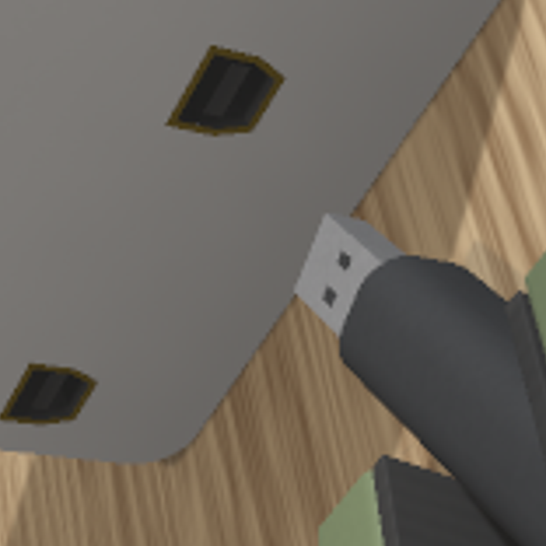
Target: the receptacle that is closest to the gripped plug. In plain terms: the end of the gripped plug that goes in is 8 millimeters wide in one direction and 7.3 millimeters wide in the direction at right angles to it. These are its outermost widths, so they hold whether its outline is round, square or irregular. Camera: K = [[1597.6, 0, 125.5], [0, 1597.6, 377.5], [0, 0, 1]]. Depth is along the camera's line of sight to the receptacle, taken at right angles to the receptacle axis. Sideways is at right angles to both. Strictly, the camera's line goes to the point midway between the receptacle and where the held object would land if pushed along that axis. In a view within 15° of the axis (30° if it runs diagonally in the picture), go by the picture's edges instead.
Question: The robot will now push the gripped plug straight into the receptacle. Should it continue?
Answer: Not yet. Tilt the gripped plug's back end 14° left and 13° to the far side, pivoting on its tip. Shift the gripped plug 3.7 mm left and 3.9 mm to the near side. Then slide it straight in.
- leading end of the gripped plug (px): (340, 257)
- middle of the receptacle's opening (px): (228, 95)
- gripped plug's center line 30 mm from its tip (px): (521, 422)
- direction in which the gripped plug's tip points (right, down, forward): [-0.36, -0.49, 0.80]
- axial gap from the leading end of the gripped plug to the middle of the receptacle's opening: 21.8 mm
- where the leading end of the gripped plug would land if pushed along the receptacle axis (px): (273, 106)
